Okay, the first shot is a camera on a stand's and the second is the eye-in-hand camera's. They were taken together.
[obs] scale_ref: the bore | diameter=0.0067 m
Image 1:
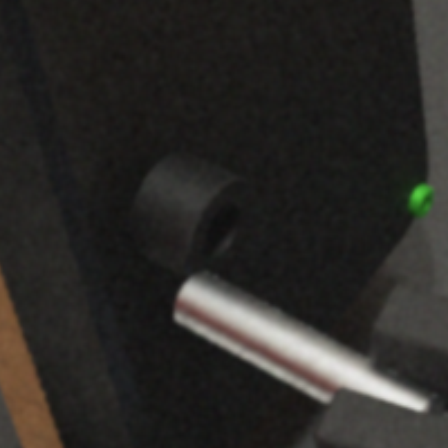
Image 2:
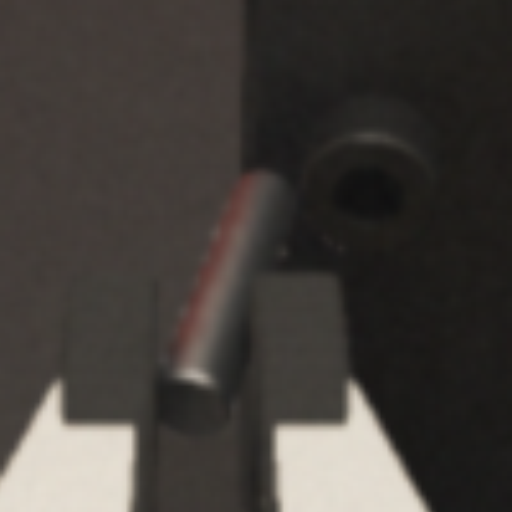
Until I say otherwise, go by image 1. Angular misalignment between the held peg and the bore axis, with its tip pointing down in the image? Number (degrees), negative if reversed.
-3

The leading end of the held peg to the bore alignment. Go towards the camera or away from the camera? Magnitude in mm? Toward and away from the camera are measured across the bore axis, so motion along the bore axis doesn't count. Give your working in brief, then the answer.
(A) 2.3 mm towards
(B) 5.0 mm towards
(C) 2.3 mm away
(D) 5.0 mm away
Image 1: tip at [190, 296], bore at [221, 231]
Image 2: tip at [264, 200], bore at [368, 197]
Let g be the gap along the axis, d the offset away from image 1's camera, and s the offset downward in image 1
s ≈ 8.0 mm
In image 1 it looks -0.1 mm out along the axis: 0.89 g + 0.45 d - 0.01 s = -0.1
In image 2 it looks -9.4 mm across the axis (right is positive): 0.57 d - 0.82 s = -9.4
Solving: g = 2.5 mm, d = -5.0 mm
Answer: D
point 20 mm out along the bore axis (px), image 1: [371, 300]
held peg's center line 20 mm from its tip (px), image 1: [336, 375]
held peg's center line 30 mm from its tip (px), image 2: [195, 391]
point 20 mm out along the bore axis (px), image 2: [350, 318]
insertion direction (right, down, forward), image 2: [0.15, -0.51, 0.85]
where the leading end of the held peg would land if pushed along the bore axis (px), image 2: [267, 186]
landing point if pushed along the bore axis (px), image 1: [172, 287]

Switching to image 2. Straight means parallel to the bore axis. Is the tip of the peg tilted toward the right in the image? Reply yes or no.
yes
